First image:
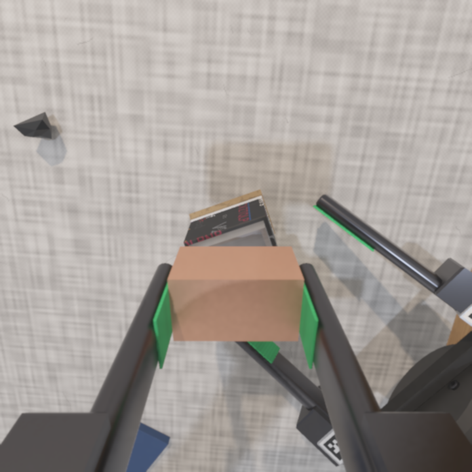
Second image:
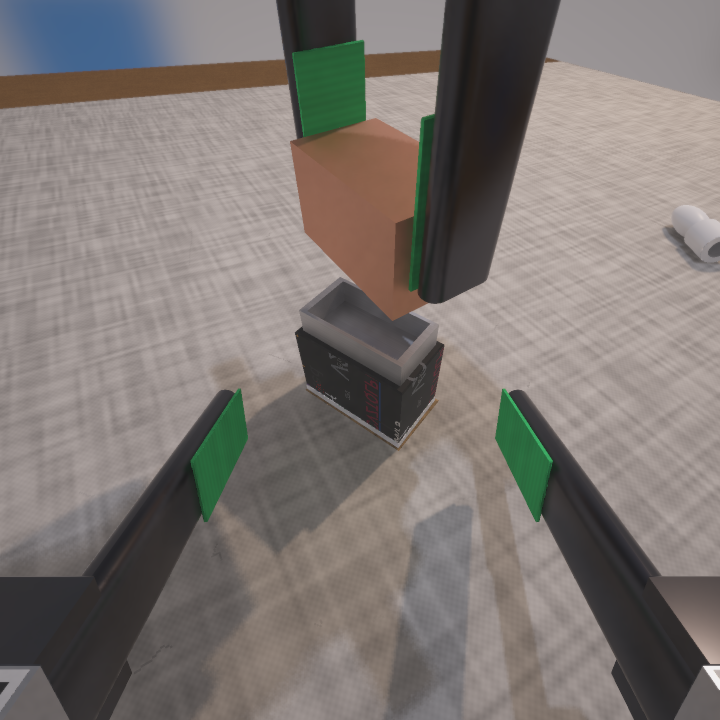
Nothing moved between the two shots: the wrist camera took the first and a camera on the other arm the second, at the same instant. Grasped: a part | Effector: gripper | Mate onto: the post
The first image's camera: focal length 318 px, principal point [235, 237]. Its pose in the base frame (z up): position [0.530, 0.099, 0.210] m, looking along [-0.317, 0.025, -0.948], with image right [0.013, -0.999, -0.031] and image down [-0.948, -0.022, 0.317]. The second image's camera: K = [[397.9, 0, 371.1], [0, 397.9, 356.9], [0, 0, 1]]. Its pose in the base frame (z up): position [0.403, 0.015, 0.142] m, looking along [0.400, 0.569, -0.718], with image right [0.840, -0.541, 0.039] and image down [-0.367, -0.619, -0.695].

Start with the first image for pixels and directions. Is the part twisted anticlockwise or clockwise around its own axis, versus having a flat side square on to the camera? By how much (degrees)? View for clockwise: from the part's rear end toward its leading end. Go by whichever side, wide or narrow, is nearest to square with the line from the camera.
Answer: 0 degrees

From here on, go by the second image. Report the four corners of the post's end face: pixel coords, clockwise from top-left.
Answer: [299, 310], [340, 276], [439, 324], [401, 367]

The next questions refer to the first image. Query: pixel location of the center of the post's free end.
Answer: [232, 259]

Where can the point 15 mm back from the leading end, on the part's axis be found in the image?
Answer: [235, 291]

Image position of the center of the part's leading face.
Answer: [235, 274]

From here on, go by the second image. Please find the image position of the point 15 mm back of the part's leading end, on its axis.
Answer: [383, 211]

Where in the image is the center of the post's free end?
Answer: [367, 317]

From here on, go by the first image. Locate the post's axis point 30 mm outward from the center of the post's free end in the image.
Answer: [231, 289]

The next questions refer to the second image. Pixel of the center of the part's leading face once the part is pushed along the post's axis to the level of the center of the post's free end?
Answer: [382, 314]

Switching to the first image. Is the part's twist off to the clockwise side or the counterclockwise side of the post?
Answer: clockwise

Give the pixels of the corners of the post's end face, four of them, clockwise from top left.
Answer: [186, 253], [264, 227], [278, 264], [202, 288]

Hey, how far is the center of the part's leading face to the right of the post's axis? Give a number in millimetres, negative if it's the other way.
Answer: 2

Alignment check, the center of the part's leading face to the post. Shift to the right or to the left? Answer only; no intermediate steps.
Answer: Left

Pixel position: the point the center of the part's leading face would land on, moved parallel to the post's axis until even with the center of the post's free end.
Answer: [235, 250]

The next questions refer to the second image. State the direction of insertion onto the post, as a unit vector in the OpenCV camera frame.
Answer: [0.01, 0.64, 0.77]

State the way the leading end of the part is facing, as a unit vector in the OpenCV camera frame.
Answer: [0.01, 0.64, 0.77]

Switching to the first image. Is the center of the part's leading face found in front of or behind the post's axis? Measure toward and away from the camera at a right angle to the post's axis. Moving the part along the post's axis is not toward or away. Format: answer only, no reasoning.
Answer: In front

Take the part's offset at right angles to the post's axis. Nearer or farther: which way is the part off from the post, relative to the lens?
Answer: Nearer

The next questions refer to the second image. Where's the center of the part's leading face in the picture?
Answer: [383, 255]

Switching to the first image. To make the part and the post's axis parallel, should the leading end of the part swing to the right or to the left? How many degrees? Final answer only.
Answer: 0 degrees

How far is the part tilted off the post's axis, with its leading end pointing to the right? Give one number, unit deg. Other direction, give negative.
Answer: 0

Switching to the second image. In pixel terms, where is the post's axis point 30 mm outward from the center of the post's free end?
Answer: [365, 244]

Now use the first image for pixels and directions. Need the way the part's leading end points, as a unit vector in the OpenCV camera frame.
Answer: [0.00, -0.40, 0.92]
